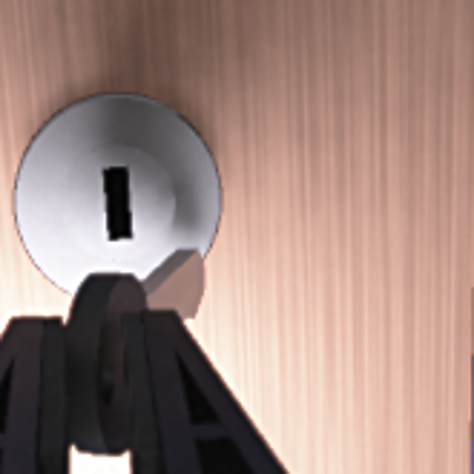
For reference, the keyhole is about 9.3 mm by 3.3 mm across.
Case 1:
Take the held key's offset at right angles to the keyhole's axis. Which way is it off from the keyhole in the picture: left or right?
Right
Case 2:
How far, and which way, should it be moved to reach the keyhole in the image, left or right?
9.3 mm left
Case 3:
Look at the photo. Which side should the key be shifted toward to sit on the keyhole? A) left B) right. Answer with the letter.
A
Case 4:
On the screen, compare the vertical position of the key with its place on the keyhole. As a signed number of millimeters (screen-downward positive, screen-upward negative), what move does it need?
-7.4 mm
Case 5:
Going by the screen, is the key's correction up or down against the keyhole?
The correction is up on the screen.
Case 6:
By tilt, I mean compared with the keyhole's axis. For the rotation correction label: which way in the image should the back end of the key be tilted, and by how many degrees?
Right, 19°
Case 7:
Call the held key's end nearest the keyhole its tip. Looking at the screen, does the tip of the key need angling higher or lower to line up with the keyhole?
Lower
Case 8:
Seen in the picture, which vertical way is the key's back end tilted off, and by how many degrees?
Down, 4°
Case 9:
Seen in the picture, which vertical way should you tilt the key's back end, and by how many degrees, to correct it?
Up, 4°
